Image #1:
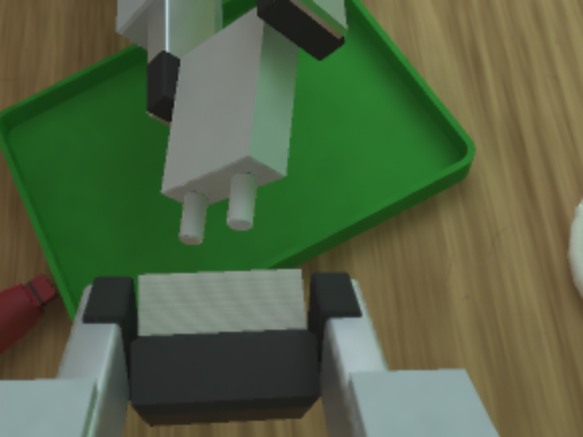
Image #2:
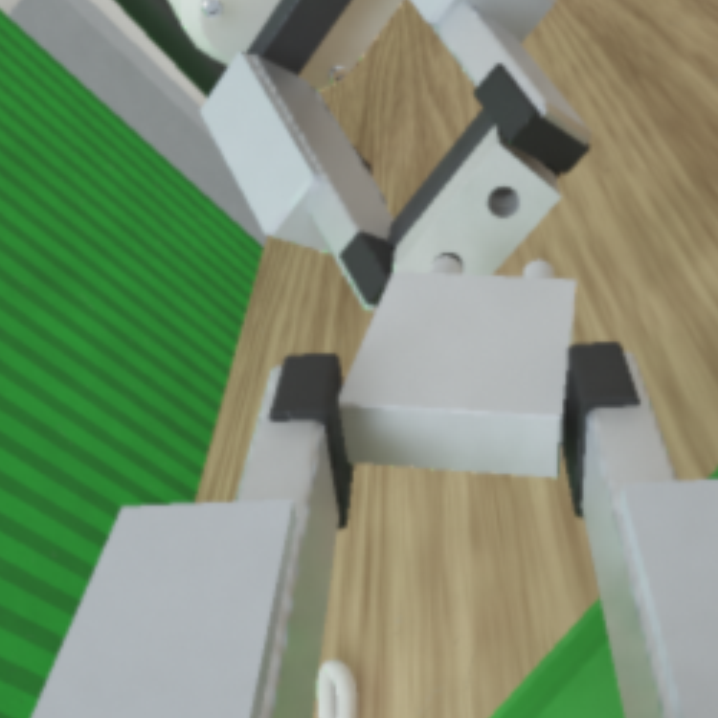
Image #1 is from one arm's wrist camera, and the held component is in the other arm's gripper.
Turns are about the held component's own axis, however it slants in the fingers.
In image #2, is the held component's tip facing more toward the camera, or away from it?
Away
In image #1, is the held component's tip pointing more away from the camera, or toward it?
Toward
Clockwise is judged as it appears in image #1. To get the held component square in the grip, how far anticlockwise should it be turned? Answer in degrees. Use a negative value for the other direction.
0.2
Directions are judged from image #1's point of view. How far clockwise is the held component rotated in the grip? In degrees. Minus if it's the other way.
0.2
